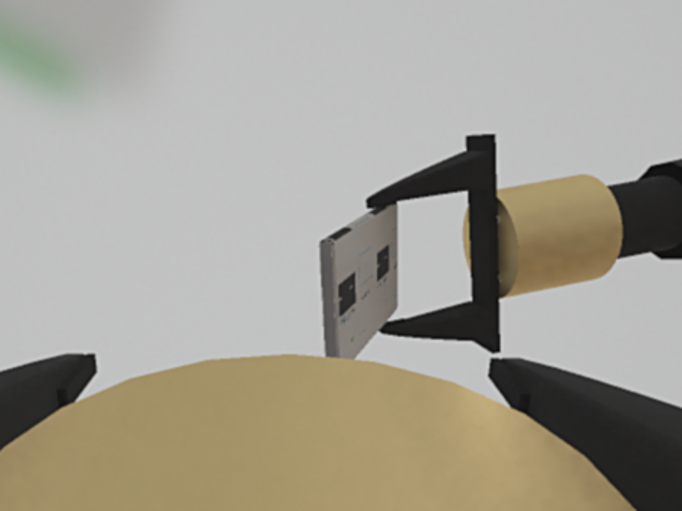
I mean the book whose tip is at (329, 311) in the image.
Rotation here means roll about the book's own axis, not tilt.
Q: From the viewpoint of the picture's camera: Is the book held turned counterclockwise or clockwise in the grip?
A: clockwise

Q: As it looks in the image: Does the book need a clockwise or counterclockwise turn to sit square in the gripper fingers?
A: counterclockwise
